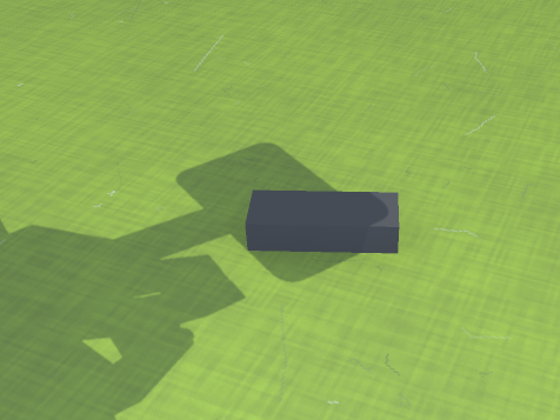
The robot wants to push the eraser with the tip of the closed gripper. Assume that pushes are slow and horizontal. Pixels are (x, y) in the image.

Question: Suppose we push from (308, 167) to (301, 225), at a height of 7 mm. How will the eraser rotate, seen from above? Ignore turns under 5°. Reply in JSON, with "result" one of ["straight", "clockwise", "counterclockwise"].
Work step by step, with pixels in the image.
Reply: In the image, it goes mostly down.
The center of mass is at (323, 221).
The push's line passes left of the center of mass.
Pushing down, left of the center of mass, turns it counterclockwise.
Answer: {"result": "counterclockwise"}
